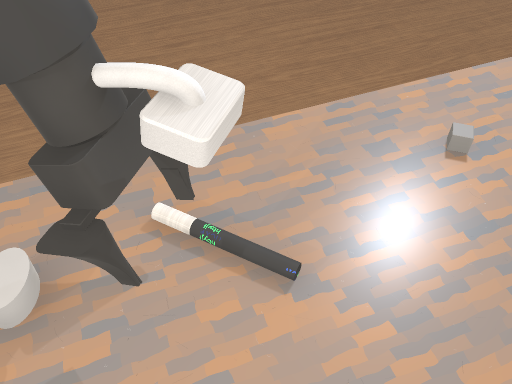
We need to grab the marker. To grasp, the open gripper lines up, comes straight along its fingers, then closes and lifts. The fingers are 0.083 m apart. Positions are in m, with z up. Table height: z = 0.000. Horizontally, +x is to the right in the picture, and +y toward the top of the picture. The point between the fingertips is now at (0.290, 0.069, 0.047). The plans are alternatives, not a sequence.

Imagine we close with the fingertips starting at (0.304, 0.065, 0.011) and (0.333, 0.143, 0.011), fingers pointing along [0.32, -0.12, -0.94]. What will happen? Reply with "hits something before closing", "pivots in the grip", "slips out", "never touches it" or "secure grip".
secure grip

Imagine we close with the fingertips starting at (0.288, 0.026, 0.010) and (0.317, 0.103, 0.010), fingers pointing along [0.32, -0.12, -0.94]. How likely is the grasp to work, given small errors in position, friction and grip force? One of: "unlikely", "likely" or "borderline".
unlikely
